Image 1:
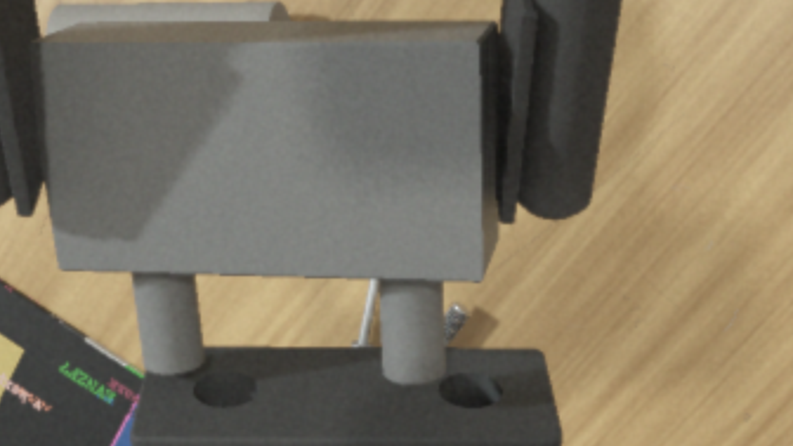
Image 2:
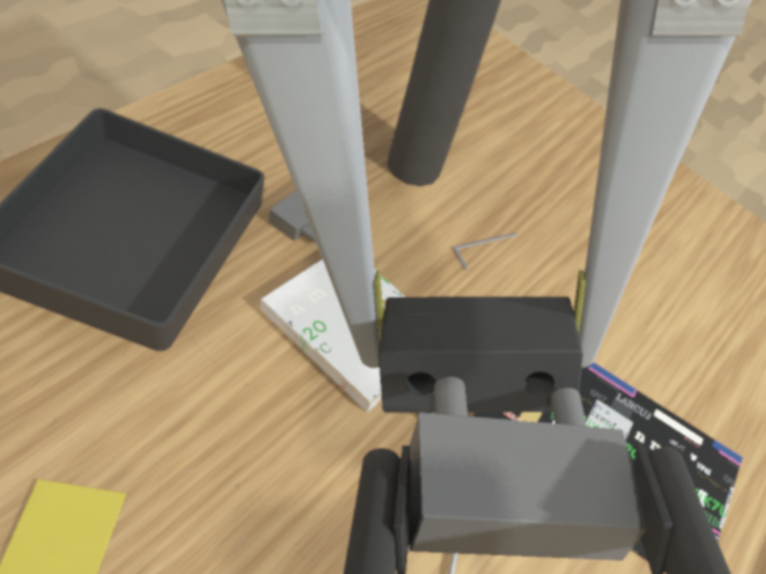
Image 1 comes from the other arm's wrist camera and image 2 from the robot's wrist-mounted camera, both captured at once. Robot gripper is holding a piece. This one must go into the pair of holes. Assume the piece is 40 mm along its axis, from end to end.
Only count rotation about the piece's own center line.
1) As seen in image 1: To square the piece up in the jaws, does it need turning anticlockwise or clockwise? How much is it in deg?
anticlockwise, 13°

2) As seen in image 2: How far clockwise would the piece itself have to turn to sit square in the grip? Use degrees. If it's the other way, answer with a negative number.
-13

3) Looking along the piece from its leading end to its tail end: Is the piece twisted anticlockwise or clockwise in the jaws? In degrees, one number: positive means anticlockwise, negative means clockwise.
+13
